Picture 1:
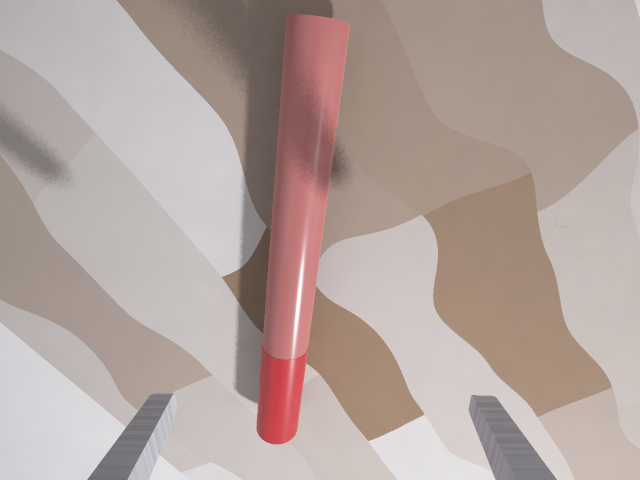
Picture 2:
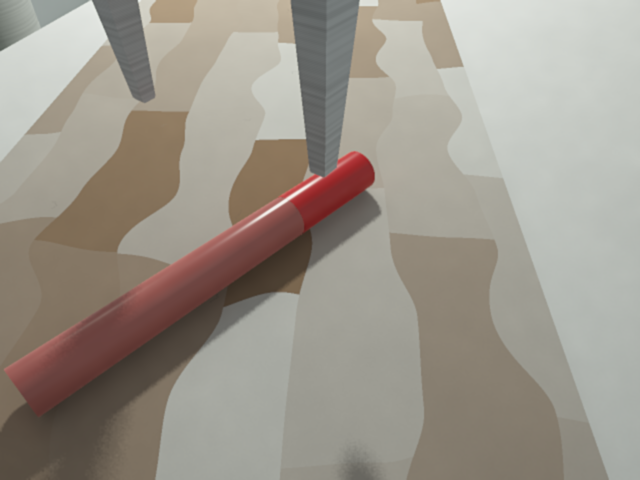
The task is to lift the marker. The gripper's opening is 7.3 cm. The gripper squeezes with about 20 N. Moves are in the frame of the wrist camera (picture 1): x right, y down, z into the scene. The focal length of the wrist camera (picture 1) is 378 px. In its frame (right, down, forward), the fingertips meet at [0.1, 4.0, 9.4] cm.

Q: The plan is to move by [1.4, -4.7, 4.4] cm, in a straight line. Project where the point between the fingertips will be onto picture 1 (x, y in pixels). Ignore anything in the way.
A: [358, 219]

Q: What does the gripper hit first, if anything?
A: The table

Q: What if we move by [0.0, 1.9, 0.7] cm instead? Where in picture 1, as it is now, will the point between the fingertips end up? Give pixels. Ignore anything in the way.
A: [322, 462]

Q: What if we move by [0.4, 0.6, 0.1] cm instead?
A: [336, 425]

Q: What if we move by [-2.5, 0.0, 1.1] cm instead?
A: [233, 384]

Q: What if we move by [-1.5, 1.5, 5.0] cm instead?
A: [281, 384]

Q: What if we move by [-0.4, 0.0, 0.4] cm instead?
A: [305, 394]

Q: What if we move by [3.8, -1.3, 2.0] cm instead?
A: [448, 328]
